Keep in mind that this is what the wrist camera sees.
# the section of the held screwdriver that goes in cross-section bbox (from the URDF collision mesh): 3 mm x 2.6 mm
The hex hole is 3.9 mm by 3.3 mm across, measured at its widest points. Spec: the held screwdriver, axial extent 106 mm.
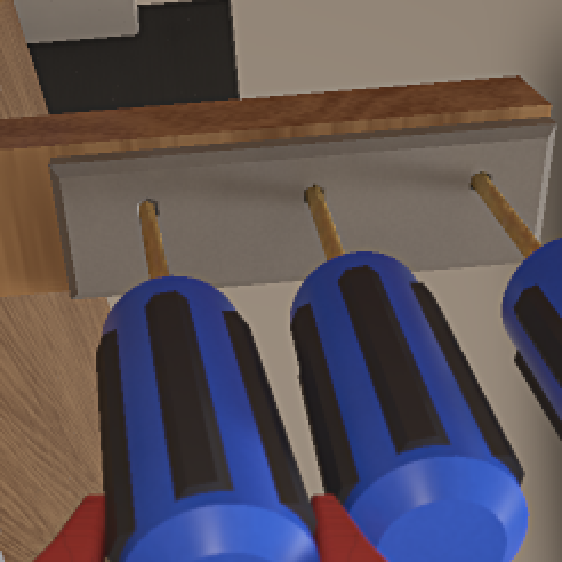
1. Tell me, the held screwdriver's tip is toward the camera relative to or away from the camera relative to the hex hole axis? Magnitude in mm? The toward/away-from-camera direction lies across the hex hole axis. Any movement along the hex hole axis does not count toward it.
toward, 2 mm
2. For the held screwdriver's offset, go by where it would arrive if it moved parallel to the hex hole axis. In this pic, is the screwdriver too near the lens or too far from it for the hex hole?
Too near
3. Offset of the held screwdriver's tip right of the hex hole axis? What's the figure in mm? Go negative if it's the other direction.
0
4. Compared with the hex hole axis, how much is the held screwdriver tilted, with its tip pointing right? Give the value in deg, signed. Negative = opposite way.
-4.4
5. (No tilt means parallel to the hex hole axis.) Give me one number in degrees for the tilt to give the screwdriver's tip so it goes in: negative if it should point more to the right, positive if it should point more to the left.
-4.4°
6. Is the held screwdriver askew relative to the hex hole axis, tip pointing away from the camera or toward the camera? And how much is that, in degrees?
away, 1.1°
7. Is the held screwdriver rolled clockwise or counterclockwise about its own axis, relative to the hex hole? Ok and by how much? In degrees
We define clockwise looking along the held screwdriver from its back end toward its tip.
Can't tell exactly from this view: somewhere between 31.0° clockwise and 2.0° counterclockwise. A closer look or another angle would help.
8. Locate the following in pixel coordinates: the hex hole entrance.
[148, 209]
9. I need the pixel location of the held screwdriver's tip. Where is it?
[146, 209]
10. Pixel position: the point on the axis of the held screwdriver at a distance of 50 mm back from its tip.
[171, 335]
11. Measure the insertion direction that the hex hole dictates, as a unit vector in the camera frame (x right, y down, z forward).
[-0.04, -0.61, 0.79]
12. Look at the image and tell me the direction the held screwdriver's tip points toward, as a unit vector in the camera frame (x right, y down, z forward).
[-0.12, -0.60, 0.79]
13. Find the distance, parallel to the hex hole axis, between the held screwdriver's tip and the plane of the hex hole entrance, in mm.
6 mm
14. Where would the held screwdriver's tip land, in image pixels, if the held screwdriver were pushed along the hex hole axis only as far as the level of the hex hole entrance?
[146, 196]
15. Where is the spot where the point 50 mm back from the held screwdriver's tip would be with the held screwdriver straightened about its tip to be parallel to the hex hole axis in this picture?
[142, 341]
